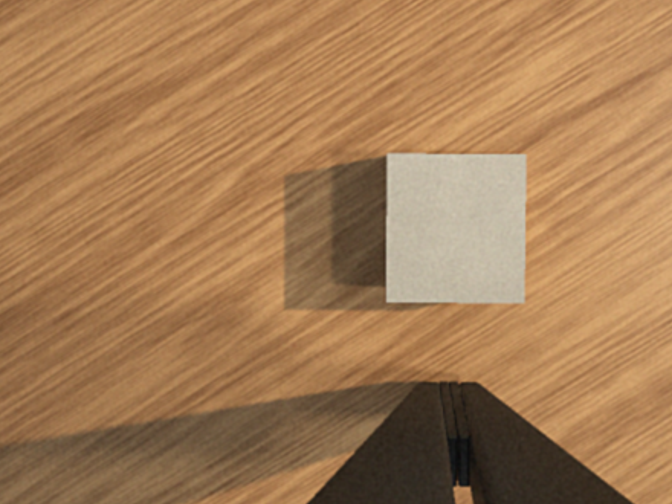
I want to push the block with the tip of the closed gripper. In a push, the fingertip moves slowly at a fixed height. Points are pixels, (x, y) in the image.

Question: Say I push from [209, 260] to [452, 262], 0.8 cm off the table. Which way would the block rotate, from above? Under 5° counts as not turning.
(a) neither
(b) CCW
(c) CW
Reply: b

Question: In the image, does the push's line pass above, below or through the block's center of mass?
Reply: Below it

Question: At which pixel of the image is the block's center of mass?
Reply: [453, 225]
